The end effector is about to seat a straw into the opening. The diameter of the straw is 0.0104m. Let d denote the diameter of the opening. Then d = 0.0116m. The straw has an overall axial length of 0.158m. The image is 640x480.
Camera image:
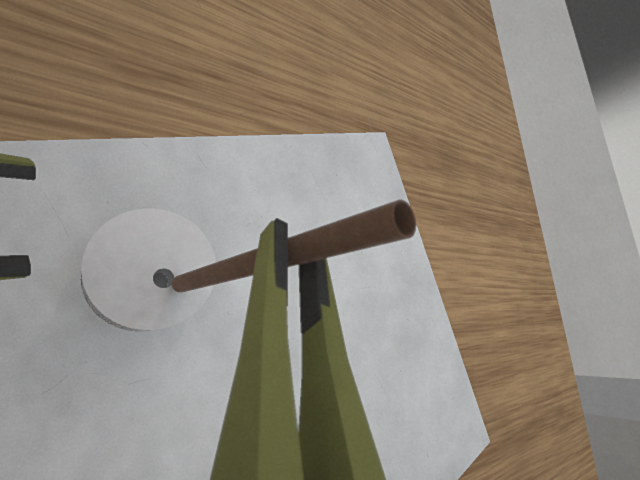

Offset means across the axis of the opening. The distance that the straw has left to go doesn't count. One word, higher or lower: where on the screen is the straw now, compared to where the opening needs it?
lower

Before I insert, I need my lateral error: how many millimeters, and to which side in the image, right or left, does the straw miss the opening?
9 mm, right

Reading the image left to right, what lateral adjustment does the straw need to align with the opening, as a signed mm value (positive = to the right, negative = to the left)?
-9 mm

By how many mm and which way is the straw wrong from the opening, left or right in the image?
9 mm right

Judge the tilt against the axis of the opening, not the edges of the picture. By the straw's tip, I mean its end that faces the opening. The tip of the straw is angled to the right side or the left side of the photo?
It is angled to the left side.
